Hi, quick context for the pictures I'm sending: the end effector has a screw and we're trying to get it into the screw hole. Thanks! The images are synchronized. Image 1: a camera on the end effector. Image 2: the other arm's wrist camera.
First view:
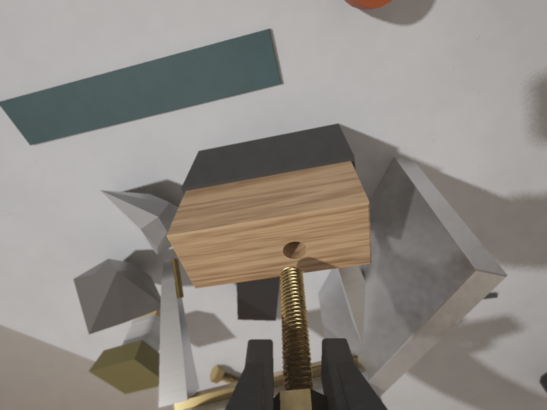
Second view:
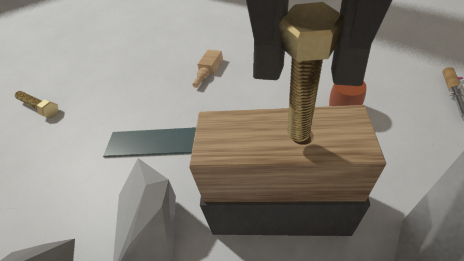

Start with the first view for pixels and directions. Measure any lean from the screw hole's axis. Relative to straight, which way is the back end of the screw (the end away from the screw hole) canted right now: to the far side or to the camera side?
Far side
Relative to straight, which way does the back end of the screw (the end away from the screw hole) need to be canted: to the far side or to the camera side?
Camera side
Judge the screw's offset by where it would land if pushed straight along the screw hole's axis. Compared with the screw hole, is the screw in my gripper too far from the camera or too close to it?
It's too far from the camera.
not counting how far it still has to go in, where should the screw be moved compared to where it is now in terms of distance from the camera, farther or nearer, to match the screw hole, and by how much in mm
nearer, 5.2 mm
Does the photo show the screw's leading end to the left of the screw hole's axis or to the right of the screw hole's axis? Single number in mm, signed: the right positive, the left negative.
-2.2
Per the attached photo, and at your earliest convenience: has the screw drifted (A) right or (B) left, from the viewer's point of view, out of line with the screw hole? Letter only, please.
B
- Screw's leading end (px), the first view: [291, 272]
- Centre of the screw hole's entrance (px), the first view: [294, 250]
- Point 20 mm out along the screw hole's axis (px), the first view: [297, 286]
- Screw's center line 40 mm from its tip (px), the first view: [297, 372]
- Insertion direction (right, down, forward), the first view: [0.00, -0.57, 0.82]
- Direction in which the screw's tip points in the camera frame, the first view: [-0.01, -0.64, 0.77]
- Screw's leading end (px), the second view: [298, 132]
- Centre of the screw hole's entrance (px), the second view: [302, 135]
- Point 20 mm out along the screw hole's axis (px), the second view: [306, 105]
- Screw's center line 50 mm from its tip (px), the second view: [309, 36]
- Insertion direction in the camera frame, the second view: [0.11, 0.65, 0.76]
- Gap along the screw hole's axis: 8.2 mm
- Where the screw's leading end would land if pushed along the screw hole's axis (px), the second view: [297, 144]
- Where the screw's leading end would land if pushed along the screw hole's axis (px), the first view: [290, 259]
